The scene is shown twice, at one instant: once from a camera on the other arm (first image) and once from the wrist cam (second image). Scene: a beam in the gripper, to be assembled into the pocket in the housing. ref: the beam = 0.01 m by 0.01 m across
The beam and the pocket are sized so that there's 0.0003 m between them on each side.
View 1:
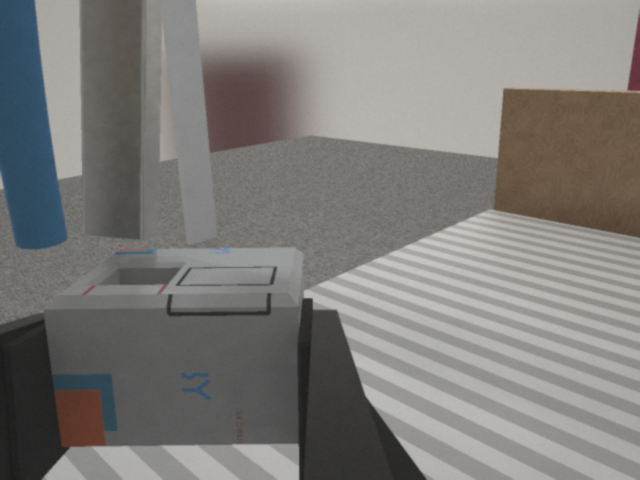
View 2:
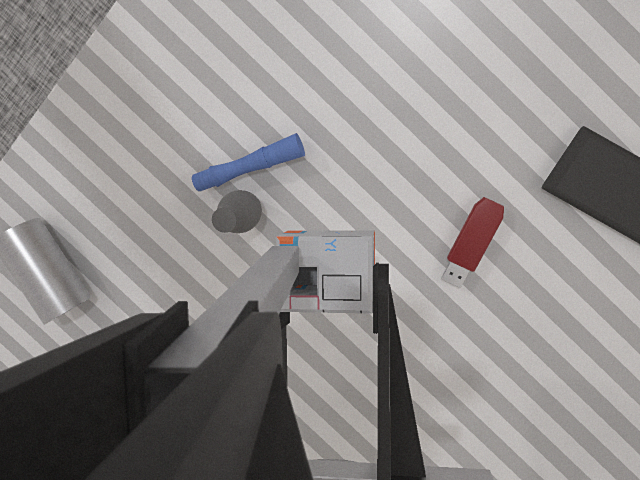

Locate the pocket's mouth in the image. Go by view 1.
(139, 272)
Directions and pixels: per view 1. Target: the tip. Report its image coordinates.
(122, 230)
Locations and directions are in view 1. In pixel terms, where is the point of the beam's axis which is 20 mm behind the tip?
(122, 112)
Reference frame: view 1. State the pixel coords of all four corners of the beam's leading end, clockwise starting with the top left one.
(81, 234), (104, 222), (159, 226), (142, 239)
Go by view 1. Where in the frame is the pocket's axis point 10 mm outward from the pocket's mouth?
(134, 211)
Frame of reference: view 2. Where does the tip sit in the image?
(285, 259)
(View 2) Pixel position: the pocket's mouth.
(302, 281)
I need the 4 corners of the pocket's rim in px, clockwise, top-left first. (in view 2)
(287, 267), (316, 267), (317, 296), (288, 295)
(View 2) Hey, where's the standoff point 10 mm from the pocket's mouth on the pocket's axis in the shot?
(297, 287)
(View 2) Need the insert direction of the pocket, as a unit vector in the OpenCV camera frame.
[0.13, -0.12, 0.98]
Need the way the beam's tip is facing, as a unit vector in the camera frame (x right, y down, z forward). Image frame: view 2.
[0.04, -0.12, 0.99]
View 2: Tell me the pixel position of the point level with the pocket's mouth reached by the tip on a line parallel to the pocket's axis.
(287, 257)
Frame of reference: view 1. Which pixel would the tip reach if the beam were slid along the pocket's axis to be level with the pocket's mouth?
(125, 257)
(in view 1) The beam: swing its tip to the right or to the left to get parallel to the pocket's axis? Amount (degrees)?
5 deg right
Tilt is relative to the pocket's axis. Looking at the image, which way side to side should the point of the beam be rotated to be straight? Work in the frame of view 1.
Right
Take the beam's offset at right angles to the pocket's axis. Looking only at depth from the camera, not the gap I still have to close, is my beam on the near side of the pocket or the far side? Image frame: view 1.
It's on the far side.
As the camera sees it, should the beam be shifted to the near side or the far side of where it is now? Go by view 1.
the near side
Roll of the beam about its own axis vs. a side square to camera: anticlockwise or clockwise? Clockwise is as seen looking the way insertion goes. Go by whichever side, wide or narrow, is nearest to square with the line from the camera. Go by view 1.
clockwise
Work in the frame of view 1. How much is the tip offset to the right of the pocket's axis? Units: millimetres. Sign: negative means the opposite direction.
-2.1
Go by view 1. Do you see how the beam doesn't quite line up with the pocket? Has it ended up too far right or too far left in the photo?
It's ended up too far left.
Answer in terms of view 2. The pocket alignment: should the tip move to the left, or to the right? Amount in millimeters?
5.4 mm right
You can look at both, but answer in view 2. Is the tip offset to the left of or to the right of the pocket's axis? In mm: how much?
5.4 mm left
